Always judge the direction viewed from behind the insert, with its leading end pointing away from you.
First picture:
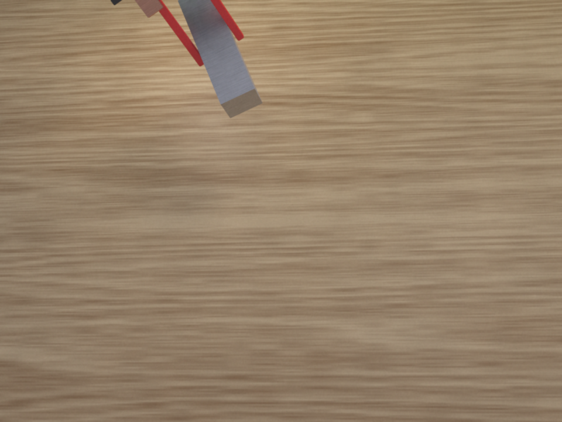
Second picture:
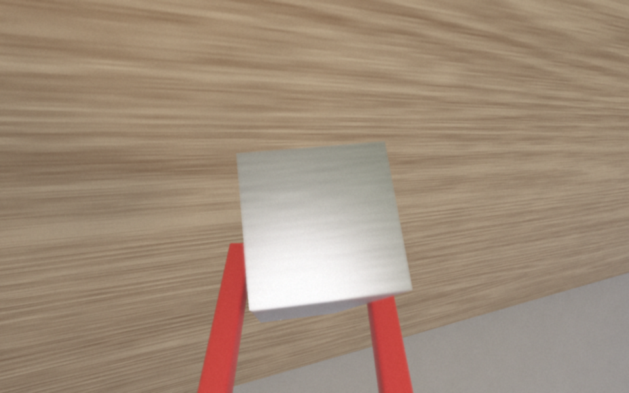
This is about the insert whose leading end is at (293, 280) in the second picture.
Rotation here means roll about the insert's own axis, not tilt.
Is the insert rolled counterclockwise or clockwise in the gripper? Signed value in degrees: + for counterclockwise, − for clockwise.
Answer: 7
